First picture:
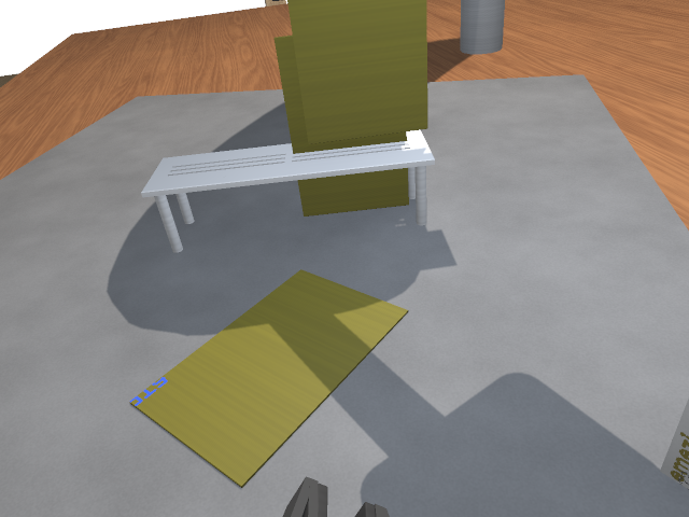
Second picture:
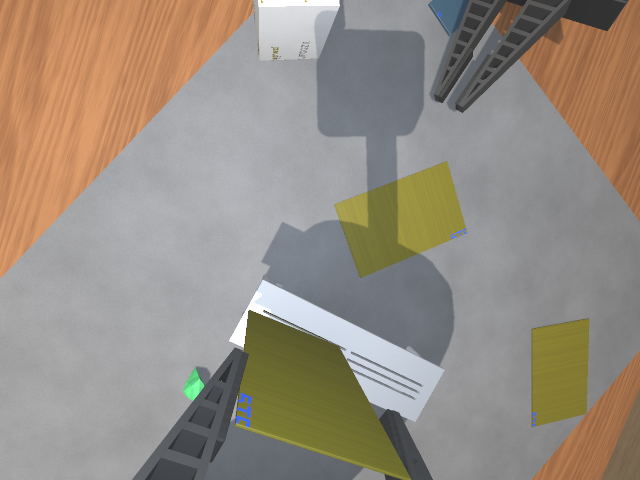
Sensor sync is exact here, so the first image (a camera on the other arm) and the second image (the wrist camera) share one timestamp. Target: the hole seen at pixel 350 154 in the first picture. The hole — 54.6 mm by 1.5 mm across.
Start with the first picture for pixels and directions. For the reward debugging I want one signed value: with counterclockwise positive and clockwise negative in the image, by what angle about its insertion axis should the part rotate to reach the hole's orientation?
-3°
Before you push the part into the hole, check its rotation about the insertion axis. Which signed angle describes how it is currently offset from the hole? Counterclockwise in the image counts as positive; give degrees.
+3°
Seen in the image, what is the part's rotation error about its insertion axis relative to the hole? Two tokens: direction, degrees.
anticlockwise 3
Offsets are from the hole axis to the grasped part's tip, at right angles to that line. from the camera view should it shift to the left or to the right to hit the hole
to the left
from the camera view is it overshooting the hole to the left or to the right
to the right
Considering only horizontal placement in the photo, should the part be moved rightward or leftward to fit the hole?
It should be moved leftward.
